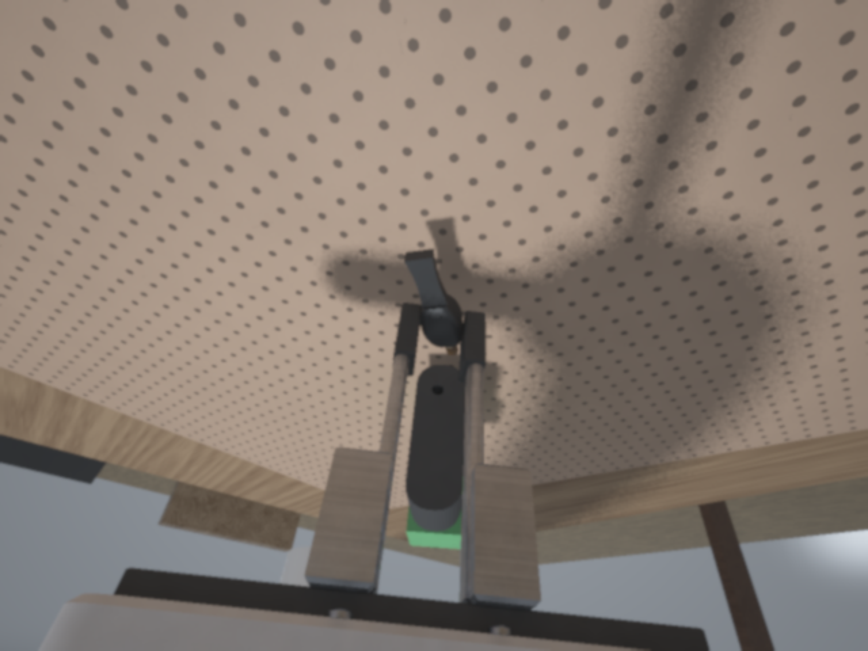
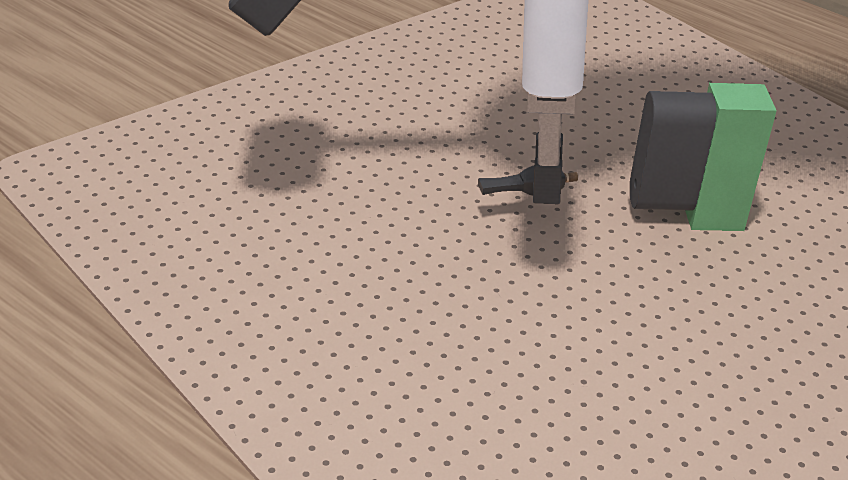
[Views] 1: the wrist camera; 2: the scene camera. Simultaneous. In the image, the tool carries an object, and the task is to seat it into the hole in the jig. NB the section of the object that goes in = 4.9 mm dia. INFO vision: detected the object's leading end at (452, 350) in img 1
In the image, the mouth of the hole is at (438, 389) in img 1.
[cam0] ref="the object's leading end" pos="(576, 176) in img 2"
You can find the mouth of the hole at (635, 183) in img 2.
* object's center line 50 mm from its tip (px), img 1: (420, 260)
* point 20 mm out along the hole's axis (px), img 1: (437, 365)
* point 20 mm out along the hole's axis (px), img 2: (597, 182)
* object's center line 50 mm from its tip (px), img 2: (484, 186)
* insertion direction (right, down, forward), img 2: [1.00, 0.02, 0.05]
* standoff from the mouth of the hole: 2.99 cm
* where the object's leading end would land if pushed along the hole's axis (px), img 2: (633, 178)
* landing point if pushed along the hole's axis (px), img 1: (452, 388)

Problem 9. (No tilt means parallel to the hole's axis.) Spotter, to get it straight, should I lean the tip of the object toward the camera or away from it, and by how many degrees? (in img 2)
Toward the camera, 10°

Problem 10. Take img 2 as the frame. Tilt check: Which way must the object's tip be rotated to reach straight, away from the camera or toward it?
The tip must be rotated 10° toward the camera.

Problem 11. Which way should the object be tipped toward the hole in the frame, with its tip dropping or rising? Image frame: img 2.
dropping

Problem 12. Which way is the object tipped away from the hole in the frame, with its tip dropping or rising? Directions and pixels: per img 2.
rising

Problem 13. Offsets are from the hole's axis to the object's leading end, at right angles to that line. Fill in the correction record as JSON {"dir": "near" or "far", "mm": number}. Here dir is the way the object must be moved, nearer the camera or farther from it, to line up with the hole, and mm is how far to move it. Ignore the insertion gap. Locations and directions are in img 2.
{"dir": "near", "mm": 5.9}

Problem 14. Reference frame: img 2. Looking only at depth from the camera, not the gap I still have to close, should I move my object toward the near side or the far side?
Toward the near side.
